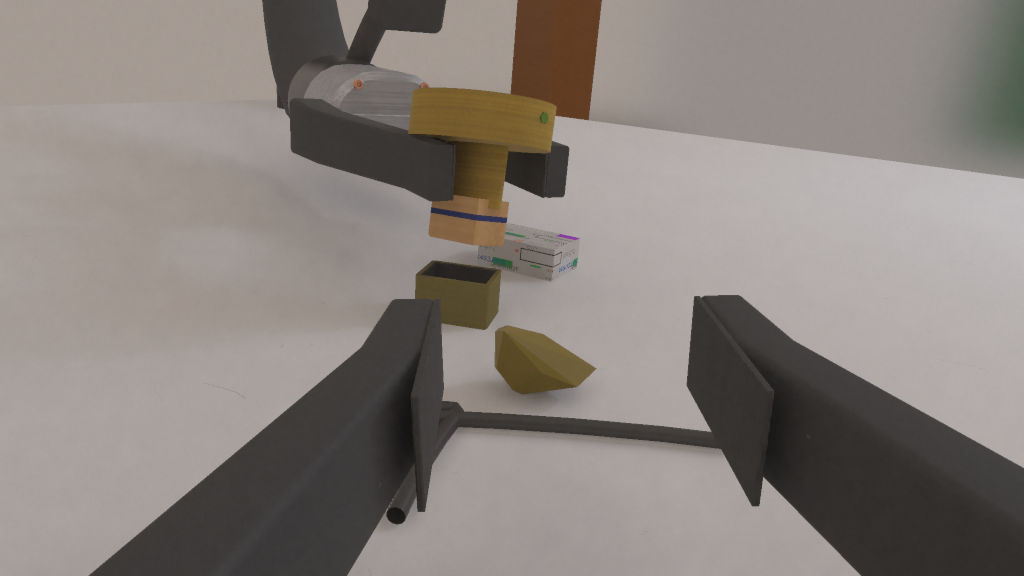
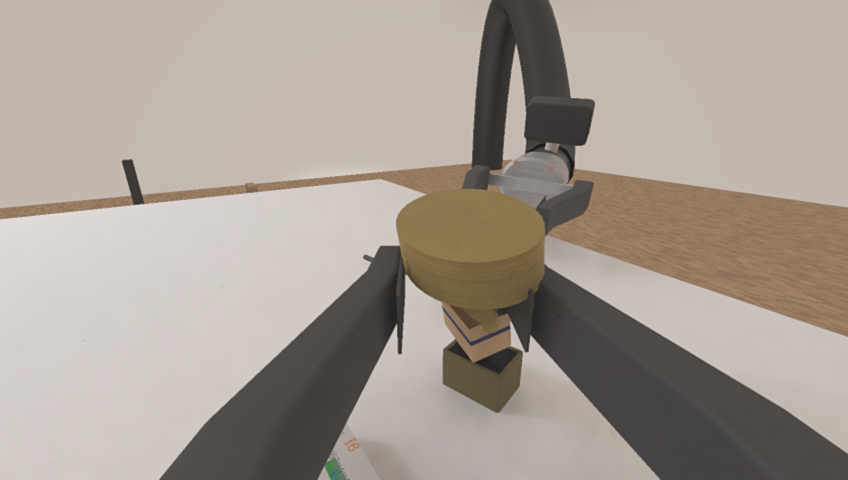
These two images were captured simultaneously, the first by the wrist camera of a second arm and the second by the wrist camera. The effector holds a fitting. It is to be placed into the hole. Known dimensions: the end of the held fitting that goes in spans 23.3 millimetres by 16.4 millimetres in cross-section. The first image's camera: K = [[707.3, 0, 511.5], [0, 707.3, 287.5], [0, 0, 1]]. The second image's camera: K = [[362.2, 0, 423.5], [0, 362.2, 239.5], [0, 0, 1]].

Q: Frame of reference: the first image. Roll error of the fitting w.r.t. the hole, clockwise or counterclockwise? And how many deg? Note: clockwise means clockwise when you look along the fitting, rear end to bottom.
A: Clockwise, 29.3°

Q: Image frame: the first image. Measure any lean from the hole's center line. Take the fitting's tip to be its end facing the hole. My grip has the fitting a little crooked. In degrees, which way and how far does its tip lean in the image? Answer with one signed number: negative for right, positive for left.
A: 3.9°

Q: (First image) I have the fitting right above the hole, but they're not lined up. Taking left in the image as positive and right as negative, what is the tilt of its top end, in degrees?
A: -3.9°

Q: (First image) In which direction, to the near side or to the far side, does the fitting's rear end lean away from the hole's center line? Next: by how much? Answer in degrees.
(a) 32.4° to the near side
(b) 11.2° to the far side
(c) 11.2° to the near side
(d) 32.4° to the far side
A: b

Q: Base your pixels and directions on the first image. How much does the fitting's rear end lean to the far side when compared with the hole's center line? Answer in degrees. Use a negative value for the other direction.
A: 11.2

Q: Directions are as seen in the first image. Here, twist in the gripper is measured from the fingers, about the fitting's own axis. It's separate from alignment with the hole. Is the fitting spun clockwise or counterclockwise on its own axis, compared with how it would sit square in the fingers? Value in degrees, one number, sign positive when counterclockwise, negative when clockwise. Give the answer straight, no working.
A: 21.6

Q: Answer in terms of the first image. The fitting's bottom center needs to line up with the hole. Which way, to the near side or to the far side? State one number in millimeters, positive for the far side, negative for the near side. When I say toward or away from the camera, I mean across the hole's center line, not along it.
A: -5.6

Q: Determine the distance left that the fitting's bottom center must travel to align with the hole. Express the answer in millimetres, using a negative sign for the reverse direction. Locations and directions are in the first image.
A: 1.5

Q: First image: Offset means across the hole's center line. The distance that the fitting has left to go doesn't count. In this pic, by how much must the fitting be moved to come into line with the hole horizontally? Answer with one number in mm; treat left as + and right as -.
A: +1.5 mm

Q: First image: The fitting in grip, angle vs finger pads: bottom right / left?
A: Left

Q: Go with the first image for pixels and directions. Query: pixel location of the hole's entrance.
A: [459, 272]

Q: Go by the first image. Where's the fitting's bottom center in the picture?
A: [465, 241]

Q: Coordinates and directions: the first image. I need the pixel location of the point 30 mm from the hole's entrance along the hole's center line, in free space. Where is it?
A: [464, 192]

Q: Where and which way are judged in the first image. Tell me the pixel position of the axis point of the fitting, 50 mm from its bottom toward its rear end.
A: [482, 104]

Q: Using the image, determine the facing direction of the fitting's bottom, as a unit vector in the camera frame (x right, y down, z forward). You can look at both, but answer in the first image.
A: [-0.13, 0.98, 0.13]

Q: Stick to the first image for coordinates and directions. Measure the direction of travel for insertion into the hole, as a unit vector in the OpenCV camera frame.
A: [-0.08, 0.94, 0.32]

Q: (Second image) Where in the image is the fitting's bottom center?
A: [476, 336]

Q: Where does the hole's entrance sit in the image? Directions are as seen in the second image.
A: [482, 350]

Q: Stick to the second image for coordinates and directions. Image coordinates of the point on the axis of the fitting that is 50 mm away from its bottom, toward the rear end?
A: [465, 222]

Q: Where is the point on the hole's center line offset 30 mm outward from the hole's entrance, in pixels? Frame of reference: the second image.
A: [486, 286]

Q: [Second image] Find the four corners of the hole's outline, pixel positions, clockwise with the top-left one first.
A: [448, 349], [469, 331], [517, 352], [498, 373]

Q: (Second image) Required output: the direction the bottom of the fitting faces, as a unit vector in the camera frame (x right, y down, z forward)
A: [0.14, 0.87, 0.47]

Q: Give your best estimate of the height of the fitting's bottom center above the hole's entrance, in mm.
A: 10.3 mm

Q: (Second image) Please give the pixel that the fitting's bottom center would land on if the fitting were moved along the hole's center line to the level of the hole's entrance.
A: [475, 357]

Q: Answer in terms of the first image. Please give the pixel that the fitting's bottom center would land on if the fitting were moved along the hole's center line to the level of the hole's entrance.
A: [463, 268]

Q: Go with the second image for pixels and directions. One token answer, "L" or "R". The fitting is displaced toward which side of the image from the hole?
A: L

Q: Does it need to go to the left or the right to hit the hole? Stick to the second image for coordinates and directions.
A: right
